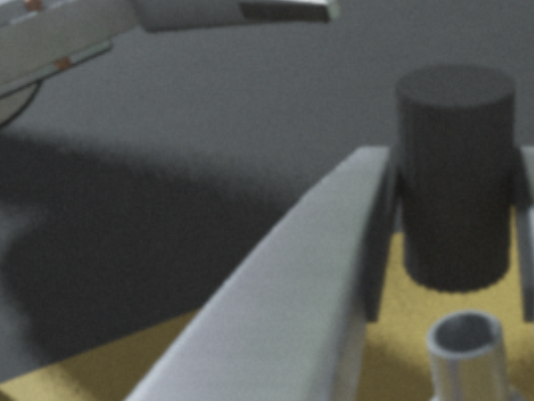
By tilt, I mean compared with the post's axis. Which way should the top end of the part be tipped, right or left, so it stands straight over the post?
It should be tipped left.
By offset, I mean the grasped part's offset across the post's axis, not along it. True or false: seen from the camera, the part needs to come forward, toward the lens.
True
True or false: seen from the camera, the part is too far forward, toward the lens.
False
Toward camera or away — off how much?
5 mm away from the camera.
